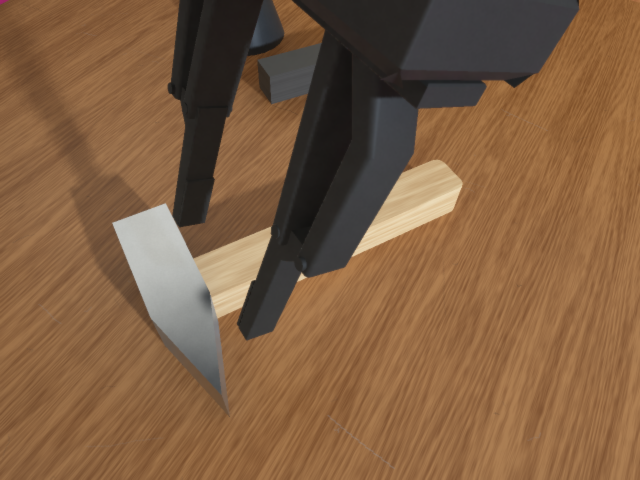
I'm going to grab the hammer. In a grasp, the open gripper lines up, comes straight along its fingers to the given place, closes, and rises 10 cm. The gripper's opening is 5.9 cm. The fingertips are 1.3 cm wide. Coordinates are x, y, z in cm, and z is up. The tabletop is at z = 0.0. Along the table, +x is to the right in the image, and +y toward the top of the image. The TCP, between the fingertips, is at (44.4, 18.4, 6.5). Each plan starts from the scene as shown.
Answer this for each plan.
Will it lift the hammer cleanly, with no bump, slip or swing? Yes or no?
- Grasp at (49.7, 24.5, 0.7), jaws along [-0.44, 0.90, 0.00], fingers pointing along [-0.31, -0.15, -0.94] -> No
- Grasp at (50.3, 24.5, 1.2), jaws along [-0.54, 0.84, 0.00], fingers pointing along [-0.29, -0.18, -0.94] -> No
